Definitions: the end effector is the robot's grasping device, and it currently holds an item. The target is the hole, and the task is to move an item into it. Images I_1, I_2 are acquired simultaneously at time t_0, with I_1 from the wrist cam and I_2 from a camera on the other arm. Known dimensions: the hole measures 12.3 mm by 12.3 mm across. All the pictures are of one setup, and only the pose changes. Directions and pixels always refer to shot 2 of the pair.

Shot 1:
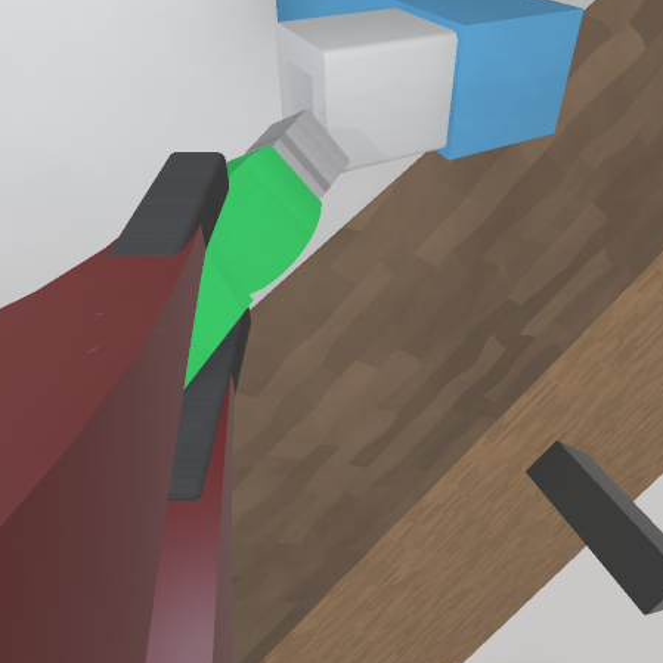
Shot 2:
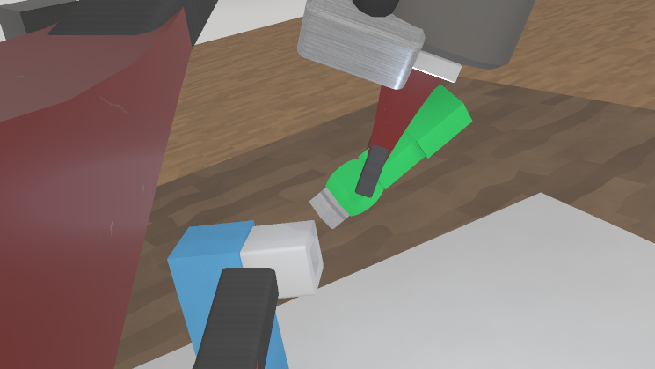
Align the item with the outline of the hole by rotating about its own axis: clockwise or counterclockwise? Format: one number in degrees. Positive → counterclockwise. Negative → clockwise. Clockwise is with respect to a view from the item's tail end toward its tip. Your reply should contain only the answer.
-27
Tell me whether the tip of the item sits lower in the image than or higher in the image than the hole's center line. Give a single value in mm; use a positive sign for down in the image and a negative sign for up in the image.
-17
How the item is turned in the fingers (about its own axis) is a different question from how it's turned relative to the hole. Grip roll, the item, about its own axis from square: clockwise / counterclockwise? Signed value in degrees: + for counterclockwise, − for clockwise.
32
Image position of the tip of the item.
(320, 215)
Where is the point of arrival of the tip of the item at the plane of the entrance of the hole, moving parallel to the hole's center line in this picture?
(306, 217)
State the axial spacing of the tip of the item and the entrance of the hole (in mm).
6 mm

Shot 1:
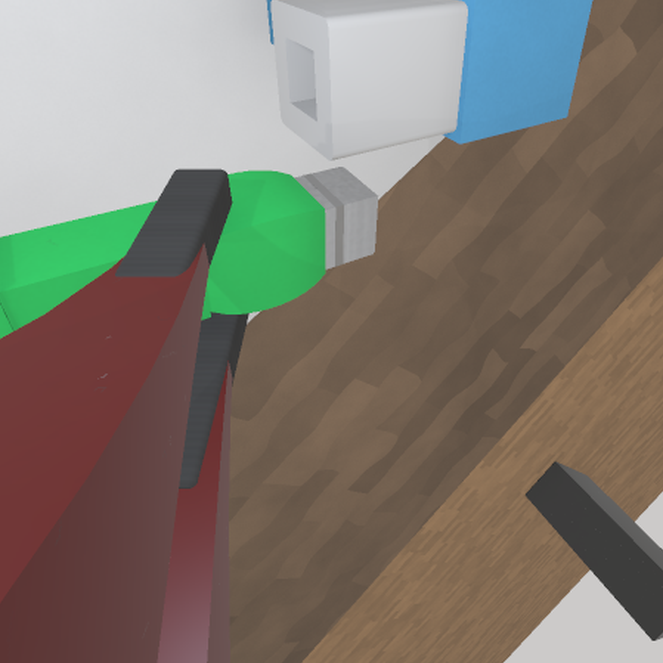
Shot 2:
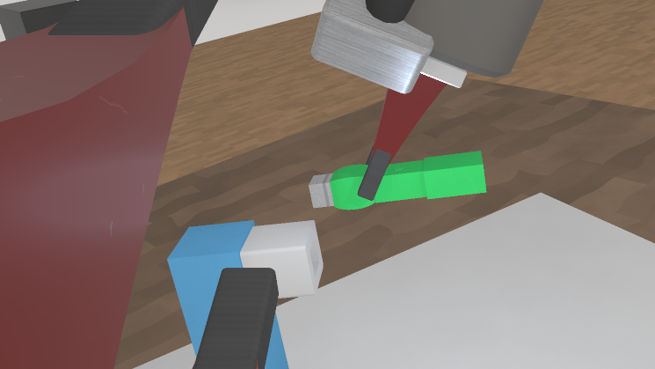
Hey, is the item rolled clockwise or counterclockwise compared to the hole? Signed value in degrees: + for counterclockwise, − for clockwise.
-3
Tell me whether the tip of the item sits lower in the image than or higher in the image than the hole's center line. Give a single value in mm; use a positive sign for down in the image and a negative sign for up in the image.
-28
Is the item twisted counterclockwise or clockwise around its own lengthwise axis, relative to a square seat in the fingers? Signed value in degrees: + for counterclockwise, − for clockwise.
0
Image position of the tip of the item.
(313, 191)
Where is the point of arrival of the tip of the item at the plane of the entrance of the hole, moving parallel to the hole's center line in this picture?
(310, 192)
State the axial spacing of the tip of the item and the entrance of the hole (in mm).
1 mm
